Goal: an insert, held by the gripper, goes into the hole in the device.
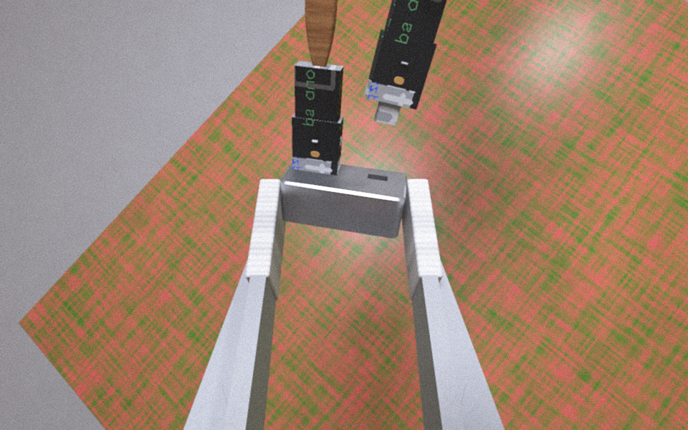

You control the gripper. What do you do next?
Tilt the insert's rear end 8 degrees left and 12 degrees closer to the camera, pivoting on its tip. Turn it 16 degrees clockwise, as seen from its rear end. Then push it straight in.
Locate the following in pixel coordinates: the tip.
(384, 122)
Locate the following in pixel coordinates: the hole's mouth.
(377, 177)
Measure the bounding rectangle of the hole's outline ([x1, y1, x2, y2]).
[367, 173, 388, 181]
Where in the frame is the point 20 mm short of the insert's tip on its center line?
(403, 55)
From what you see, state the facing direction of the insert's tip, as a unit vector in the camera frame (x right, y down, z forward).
[-0.23, 0.88, 0.41]
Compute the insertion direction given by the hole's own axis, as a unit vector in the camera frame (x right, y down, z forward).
[-0.07, 0.81, 0.58]
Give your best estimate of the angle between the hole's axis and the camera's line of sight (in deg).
60
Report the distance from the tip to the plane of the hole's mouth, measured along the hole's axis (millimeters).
19.8
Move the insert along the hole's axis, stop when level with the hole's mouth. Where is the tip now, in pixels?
(377, 177)
